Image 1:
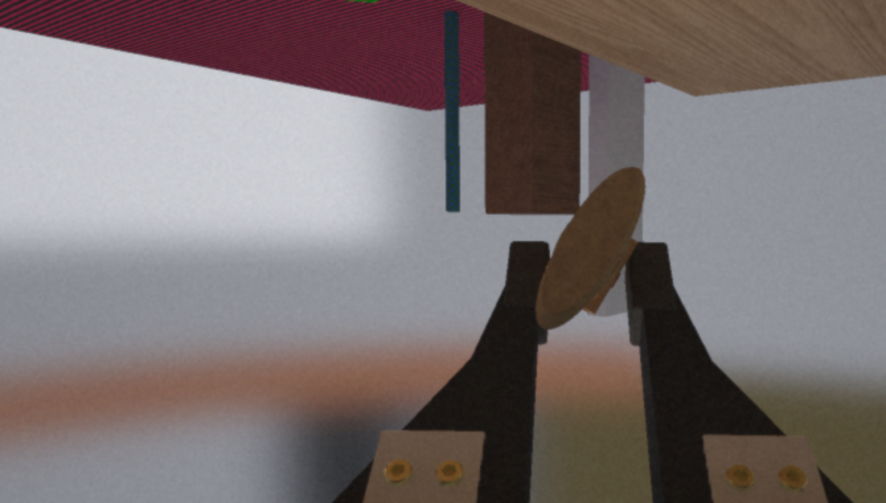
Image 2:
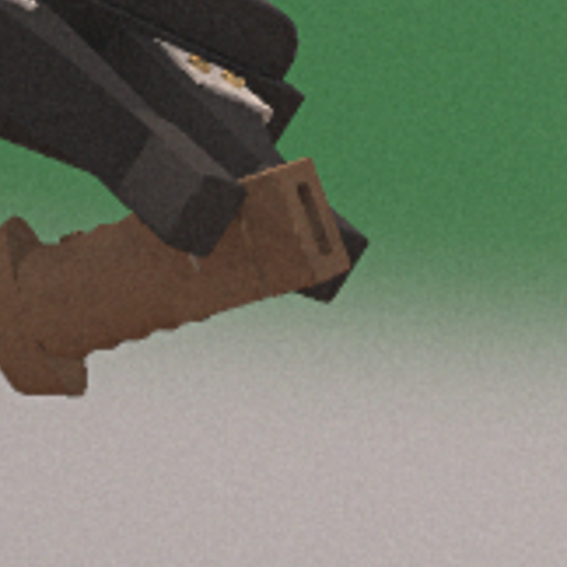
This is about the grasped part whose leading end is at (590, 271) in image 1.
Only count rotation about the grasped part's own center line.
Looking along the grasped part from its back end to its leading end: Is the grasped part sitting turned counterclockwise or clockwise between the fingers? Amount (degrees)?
Clockwise, 31°

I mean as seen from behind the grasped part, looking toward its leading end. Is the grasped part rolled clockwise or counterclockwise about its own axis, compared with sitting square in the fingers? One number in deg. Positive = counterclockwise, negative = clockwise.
-31

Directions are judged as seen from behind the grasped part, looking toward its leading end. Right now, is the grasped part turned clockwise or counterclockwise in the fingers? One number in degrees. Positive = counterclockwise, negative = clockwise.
-31

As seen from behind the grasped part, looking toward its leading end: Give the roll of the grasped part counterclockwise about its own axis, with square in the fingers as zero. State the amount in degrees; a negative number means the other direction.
-31
